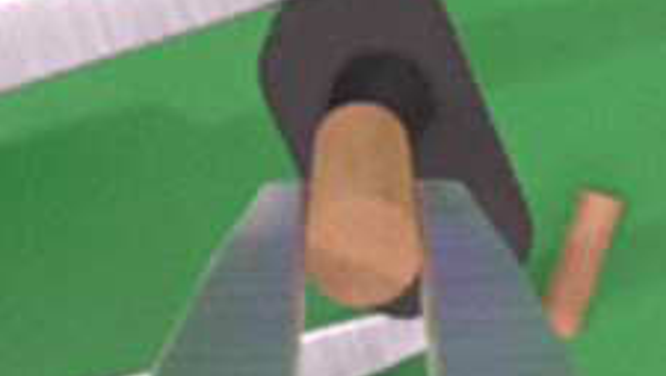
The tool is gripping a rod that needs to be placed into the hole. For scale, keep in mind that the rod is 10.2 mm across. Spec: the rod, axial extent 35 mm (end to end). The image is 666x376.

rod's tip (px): [361, 148]
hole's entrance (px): [381, 106]
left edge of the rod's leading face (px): [315, 148]
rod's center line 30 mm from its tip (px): [362, 235]
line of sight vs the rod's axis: 15°
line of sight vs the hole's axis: 14°
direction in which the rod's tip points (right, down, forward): [-0.03, -0.26, 0.96]
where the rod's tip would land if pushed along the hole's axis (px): [361, 118]
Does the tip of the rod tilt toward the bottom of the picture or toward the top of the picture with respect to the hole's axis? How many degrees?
0°
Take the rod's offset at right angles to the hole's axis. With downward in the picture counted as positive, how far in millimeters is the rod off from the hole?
+1 mm
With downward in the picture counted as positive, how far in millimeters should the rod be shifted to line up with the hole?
-1 mm
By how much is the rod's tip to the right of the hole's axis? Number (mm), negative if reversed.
-2
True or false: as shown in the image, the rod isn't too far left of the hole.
False
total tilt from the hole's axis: 0°
